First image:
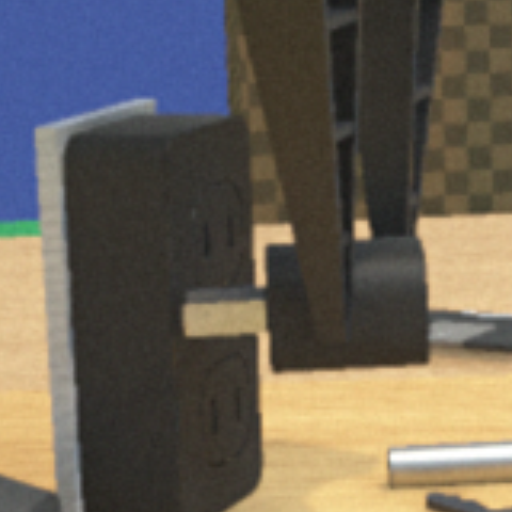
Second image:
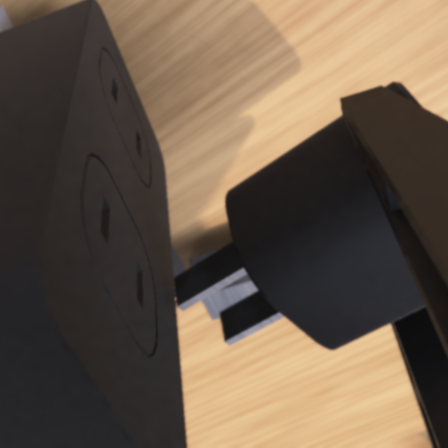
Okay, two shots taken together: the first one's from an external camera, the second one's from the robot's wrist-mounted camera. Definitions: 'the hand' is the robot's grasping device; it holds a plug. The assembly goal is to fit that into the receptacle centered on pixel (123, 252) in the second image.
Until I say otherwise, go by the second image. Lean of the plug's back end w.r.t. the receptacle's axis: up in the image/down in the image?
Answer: up
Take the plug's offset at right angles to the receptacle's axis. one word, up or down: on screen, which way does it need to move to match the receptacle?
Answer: up
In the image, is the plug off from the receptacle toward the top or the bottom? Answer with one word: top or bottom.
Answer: bottom
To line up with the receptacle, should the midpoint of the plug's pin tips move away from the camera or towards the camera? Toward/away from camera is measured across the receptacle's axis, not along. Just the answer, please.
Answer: towards
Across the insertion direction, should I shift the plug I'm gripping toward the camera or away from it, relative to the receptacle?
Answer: I should shift it toward the camera.
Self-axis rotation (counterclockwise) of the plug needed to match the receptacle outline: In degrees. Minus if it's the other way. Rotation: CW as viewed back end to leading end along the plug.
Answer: -2
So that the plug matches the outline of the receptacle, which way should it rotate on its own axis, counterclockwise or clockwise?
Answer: clockwise
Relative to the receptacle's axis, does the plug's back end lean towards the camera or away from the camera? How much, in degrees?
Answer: towards, 17 degrees
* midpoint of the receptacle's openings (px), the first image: (218, 236)
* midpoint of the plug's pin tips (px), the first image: (185, 312)
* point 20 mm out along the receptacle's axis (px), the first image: (309, 238)
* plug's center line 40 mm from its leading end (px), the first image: (387, 302)
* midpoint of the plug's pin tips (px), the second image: (200, 312)
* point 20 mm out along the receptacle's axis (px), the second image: (269, 212)
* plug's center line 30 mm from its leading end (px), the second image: (353, 225)
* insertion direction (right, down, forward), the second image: [-0.93, 0.30, 0.20]
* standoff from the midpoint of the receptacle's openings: 3.5 mm
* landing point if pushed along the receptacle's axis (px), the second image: (181, 317)
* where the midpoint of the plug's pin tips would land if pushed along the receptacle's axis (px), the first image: (168, 312)
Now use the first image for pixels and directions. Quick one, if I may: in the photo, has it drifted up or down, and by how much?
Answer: Down, 15.5 mm
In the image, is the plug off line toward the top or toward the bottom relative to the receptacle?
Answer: Toward the bottom
